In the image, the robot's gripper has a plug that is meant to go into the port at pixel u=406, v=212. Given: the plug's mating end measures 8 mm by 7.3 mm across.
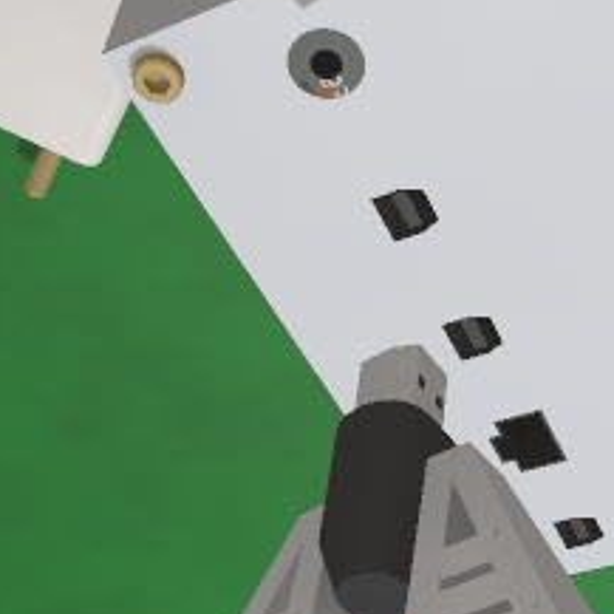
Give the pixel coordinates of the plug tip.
[407, 370]
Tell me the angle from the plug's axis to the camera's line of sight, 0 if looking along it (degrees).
42
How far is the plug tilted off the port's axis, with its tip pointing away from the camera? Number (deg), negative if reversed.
2
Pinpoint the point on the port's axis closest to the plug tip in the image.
[391, 433]
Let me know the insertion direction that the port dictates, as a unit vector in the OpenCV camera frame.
[0.05, -0.74, 0.67]
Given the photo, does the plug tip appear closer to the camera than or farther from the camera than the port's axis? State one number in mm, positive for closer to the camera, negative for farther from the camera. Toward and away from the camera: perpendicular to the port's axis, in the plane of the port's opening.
11
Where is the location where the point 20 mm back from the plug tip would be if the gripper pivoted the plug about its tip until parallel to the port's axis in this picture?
[399, 503]
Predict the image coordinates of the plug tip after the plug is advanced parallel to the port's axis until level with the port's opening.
[421, 150]
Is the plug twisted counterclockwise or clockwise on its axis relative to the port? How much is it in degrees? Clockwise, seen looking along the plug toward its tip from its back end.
11° counterclockwise
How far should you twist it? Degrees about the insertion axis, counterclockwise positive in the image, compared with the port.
-11
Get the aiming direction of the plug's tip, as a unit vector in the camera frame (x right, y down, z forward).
[0.08, -0.72, 0.69]
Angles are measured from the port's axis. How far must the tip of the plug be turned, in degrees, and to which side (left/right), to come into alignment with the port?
2 degrees, left
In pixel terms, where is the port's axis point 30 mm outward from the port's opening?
[396, 357]
